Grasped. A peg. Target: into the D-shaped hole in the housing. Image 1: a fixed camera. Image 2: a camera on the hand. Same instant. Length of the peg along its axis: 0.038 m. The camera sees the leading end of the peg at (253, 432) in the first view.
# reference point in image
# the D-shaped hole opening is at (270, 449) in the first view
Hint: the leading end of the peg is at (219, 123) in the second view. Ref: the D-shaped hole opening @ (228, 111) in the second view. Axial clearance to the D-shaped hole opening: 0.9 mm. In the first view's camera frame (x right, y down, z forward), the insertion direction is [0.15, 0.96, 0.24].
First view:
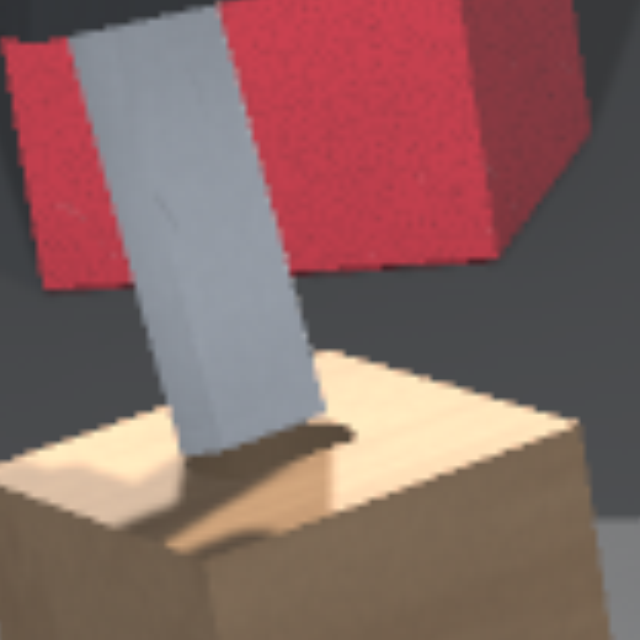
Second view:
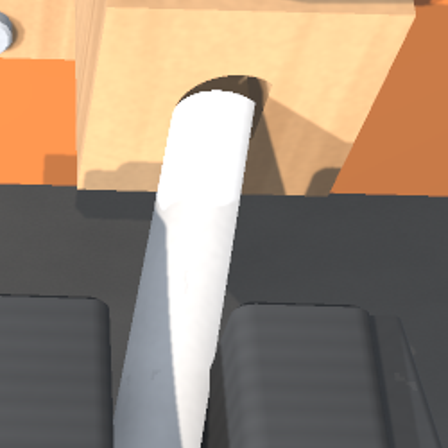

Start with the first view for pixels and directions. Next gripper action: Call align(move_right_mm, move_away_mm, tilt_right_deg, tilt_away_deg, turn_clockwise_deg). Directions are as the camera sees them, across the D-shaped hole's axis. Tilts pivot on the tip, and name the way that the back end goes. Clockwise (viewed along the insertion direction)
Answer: align(0.7, -0.4, 6, -9, 0)
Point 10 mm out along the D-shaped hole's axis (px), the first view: (239, 253)
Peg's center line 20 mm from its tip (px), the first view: (146, 36)
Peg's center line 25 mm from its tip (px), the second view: (170, 404)
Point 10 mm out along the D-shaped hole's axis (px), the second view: (237, 218)
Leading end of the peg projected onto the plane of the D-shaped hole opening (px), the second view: (218, 114)
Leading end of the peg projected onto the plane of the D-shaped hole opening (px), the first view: (256, 448)
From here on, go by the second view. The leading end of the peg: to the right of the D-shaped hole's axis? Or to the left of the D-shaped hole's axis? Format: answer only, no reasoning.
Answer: Left
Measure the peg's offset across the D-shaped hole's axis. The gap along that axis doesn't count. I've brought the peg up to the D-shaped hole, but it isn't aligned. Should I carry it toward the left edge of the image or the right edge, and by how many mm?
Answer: The right edge, 0.8 mm
